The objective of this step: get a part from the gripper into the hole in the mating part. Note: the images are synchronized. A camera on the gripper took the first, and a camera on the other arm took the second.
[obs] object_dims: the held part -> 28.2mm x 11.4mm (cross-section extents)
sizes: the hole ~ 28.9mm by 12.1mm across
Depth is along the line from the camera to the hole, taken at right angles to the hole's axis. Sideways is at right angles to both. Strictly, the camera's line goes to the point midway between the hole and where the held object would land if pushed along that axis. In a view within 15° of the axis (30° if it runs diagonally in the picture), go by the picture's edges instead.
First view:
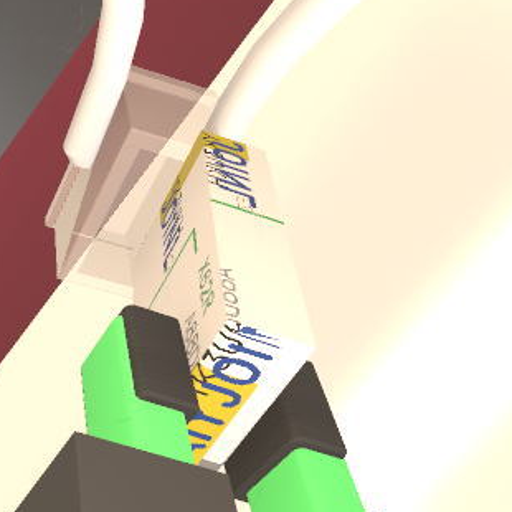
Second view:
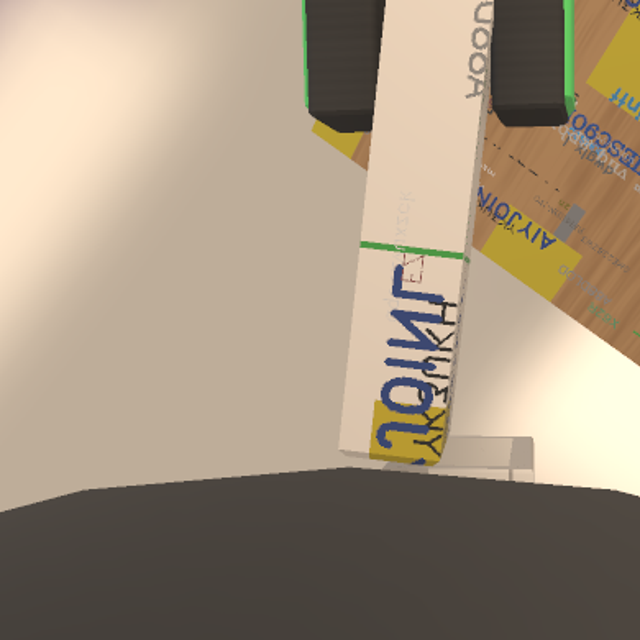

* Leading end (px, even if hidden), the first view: [194, 206]
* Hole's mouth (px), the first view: [136, 223]
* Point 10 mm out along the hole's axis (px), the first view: [142, 255]
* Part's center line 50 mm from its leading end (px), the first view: [215, 400]
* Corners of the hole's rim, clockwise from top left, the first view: [140, 148], [203, 167], [133, 287], [76, 272]
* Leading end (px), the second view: [398, 445]
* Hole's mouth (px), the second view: [464, 450]
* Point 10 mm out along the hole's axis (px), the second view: [464, 373]
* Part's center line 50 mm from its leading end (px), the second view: [445, 32]
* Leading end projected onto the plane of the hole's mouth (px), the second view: [398, 457]
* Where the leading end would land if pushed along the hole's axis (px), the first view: [193, 201]

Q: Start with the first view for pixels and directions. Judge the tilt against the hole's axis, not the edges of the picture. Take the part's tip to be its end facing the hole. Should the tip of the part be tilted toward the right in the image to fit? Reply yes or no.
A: no

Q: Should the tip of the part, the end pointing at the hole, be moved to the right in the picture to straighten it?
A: No

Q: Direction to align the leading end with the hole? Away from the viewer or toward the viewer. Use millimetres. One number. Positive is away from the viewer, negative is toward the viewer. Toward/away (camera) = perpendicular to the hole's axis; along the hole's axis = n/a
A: 1.4

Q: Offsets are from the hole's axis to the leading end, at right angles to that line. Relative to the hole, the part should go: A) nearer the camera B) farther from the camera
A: B

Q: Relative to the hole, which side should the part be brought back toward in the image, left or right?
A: Left

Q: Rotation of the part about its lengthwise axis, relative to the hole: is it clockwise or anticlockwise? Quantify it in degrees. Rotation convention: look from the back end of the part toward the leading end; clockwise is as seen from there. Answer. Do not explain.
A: Anticlockwise, 1.5°

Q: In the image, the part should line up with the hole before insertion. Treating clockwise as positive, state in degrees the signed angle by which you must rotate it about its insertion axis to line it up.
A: +1.5°

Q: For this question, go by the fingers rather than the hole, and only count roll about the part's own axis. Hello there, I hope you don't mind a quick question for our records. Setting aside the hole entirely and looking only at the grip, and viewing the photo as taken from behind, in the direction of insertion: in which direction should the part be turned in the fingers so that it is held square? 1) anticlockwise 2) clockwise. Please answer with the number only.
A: 2

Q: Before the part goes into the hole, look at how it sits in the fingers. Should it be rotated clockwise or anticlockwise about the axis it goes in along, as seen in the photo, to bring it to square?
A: It should be rotated clockwise.

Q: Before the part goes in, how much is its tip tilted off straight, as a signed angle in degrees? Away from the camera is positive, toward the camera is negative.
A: +4.4°
